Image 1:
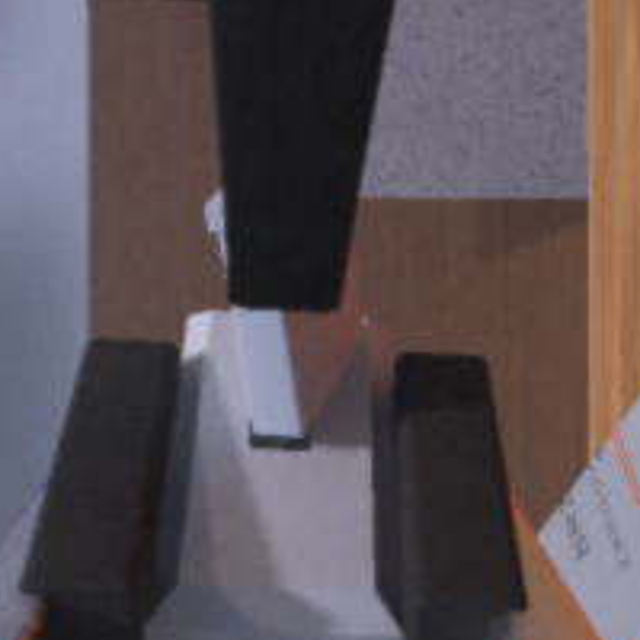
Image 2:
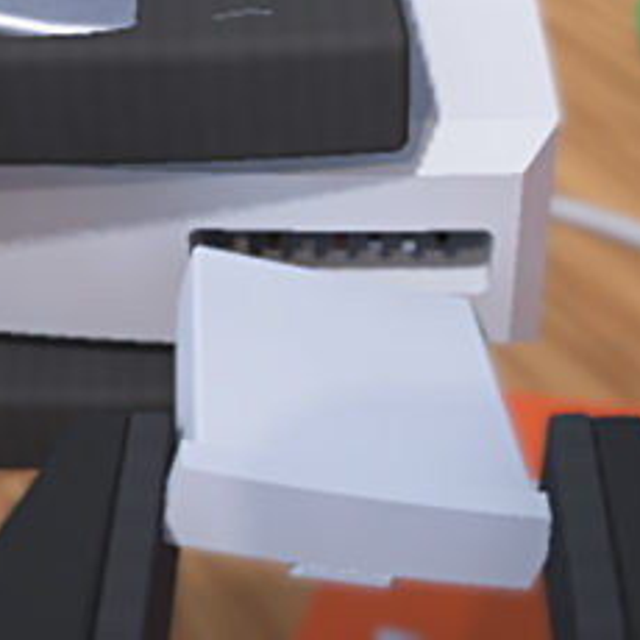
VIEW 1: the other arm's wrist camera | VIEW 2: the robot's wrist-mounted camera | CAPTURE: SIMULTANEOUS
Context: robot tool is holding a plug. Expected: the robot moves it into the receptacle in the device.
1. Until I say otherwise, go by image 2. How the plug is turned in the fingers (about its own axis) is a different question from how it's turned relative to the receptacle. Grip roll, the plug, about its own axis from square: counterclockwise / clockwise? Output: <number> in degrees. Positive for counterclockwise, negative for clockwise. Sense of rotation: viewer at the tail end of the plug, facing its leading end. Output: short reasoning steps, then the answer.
Across its leading end, its midline runs from (185, 273) to (459, 325)
Square in the fingers, that would run from (181, 307) to (466, 292)
So it's rolled about 17° clockwise
Answer: -17

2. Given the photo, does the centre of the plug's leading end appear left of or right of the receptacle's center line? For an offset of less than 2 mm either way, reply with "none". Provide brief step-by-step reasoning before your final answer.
Leading end at (325, 301), receptacle at (341, 263)
Gap along the axis ≈ 1.0 mm
Pushed straight in, it lands at (325, 291)
Its miss has a component of 15.0 px left
Scale that way ≈ 16.92 px/mm
Offset = 15.0 / 16.92 = 0.9 mm
Answer: none

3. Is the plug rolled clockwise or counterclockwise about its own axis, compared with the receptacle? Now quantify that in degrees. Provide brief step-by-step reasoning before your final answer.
Across its leading end, its midline runs from (185, 273) to (459, 325)
Matched to the receptacle, that would run from (181, 308) to (467, 291)
So it's rolled about 17° clockwise
Answer: 17° clockwise

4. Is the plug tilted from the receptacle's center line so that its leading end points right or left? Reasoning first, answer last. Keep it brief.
Leading end at (325, 301)
20 mm back along its center line: (362, 526)
If it were straight, that would be at (317, 574)
The difference has a component of 44.2 px right
At about 21.07 px/mm, that's 44.2 / 21.07 = 2.1 mm
Its tail end leans asin(2.1 / 20) = 6° that way, so its leading end points left
Answer: Left

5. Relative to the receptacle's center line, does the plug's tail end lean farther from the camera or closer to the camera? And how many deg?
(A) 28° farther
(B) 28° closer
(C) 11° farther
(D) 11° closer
D

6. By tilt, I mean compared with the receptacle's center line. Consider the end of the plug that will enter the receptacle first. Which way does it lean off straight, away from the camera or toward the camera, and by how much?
Away from the camera, 11°

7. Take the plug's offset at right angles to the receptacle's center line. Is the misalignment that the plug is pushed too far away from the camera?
Yes

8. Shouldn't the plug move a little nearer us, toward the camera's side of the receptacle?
Yes
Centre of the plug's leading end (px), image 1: (312, 382)
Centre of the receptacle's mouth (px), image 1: (284, 383)
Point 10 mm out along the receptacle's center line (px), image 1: (289, 285)
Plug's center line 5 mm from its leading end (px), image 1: (304, 330)
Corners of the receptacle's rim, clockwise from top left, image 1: (257, 321), (316, 324), (313, 451), (247, 448)
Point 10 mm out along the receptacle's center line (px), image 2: (339, 386)
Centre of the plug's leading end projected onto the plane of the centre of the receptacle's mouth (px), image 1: (311, 391)

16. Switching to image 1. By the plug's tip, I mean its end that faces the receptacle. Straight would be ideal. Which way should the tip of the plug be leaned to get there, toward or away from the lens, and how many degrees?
Away from the lens, 6°

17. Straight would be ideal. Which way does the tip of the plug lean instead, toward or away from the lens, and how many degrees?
Toward the lens, 6°
